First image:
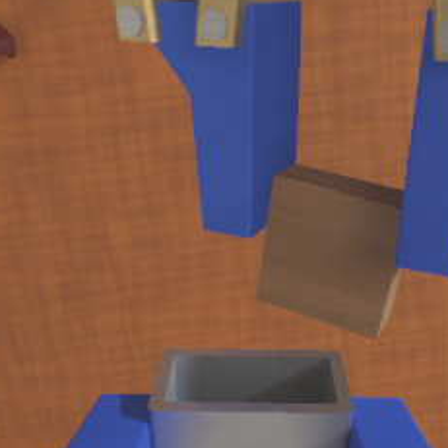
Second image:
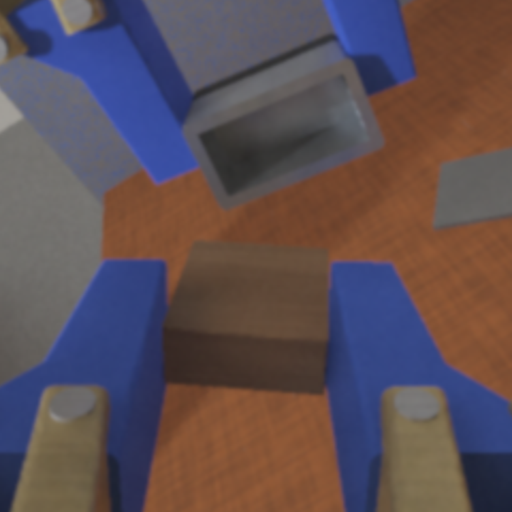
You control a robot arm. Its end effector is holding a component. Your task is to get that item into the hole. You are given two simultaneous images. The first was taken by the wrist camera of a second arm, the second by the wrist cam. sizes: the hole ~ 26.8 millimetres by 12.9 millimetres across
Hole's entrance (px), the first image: [251, 378]
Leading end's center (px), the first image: [322, 308]
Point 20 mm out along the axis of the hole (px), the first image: [253, 268]
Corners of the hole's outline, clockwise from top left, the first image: [174, 355], [328, 357], [337, 404], [163, 401]
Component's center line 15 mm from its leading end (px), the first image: [337, 238]
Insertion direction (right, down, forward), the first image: [-0.02, 0.90, 0.43]
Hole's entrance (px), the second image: [284, 137]
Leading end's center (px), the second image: [260, 268]
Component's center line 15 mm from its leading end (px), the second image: [251, 319]
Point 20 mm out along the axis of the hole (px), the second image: [289, 183]
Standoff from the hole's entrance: 0.2 cm
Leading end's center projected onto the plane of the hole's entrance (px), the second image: [260, 263]
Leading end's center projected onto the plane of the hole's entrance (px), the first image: [322, 315]

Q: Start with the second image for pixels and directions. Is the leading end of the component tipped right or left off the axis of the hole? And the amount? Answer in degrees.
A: 6 deg right

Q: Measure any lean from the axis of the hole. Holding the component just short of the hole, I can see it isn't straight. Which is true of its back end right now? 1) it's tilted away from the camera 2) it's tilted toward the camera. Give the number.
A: 1

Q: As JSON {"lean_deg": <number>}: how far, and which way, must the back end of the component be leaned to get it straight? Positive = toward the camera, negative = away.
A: {"lean_deg": 2}

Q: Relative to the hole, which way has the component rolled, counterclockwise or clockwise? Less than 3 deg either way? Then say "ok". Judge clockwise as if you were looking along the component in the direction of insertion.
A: Clockwise

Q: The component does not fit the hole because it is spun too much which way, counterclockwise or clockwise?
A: clockwise

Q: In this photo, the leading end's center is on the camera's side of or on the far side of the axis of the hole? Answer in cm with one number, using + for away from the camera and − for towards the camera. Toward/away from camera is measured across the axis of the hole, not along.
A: 2.5

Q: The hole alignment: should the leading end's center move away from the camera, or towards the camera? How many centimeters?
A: 2.5 cm towards
